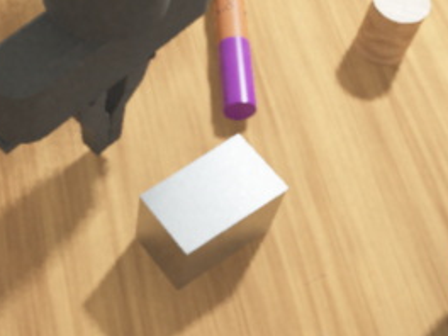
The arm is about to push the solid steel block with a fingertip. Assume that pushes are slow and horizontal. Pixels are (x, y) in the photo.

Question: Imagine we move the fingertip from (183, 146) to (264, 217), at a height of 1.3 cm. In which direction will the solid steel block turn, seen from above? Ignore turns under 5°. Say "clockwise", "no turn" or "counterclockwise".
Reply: clockwise
